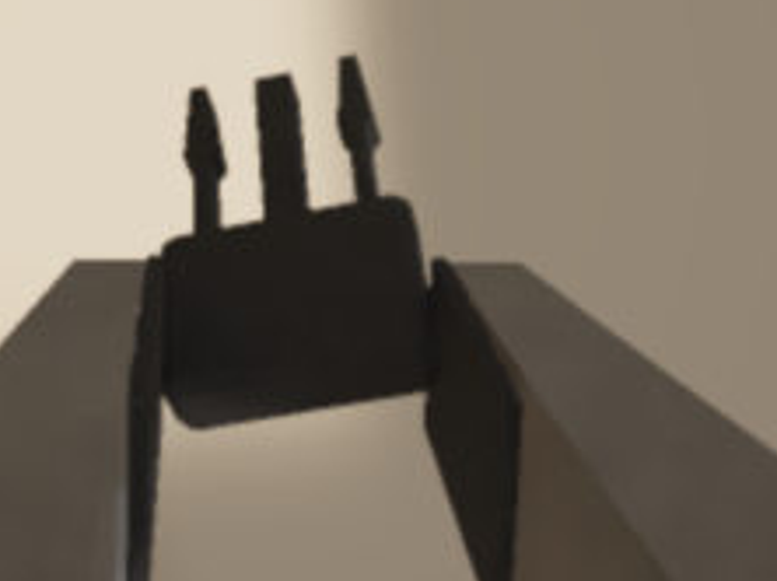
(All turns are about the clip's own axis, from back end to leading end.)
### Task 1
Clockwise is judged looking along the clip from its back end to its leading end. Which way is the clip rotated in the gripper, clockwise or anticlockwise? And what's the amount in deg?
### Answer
15.7° anticlockwise

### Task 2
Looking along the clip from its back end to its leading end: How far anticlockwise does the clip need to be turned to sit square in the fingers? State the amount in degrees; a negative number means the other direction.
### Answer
-15.7

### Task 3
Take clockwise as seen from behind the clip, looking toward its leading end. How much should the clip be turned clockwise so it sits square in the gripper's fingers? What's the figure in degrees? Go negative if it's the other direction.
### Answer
15.7

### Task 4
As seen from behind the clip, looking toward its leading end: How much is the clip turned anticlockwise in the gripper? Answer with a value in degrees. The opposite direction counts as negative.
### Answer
15.7
